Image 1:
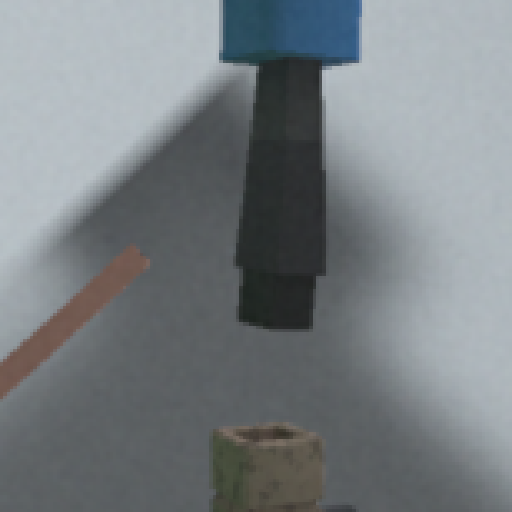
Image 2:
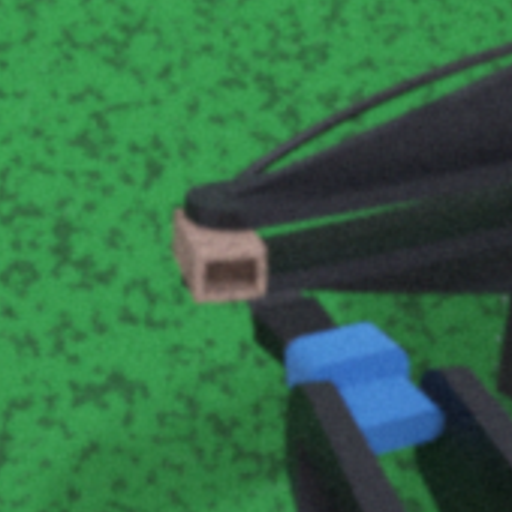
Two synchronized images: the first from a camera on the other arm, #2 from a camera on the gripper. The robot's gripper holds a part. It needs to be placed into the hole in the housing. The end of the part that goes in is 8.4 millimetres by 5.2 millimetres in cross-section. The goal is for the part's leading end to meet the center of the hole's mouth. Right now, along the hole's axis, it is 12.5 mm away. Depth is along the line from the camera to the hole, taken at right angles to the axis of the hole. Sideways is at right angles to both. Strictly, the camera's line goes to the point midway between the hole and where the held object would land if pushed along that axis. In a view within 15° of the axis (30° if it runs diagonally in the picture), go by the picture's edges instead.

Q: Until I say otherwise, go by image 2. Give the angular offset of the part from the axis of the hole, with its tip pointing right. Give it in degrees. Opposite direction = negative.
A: -6
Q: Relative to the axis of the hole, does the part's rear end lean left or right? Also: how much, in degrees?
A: right, 6°
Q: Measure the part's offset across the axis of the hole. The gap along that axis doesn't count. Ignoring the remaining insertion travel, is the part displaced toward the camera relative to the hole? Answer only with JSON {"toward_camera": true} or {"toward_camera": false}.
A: {"toward_camera": false}
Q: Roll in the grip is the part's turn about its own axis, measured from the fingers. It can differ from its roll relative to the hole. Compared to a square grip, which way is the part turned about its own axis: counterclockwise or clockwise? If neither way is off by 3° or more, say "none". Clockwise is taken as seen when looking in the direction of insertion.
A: counterclockwise
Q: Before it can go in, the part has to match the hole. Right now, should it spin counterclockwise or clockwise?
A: clockwise
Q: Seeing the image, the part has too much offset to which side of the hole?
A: The right
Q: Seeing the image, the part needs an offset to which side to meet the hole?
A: The left
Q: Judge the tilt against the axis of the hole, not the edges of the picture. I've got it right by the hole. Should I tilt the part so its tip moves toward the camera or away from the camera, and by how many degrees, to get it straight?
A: Tip toward the camera, 4°
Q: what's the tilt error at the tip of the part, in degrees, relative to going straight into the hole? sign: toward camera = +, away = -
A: -4°
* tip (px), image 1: (273, 326)
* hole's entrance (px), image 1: (266, 432)
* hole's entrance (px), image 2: (231, 277)
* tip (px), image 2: (273, 307)
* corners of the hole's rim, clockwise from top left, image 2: (204, 262), (258, 258), (256, 291), (204, 295)
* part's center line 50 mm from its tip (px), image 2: (391, 430)
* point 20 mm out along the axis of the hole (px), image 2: (257, 326)
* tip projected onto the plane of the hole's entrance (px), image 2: (255, 277)
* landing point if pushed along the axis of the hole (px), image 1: (275, 438)
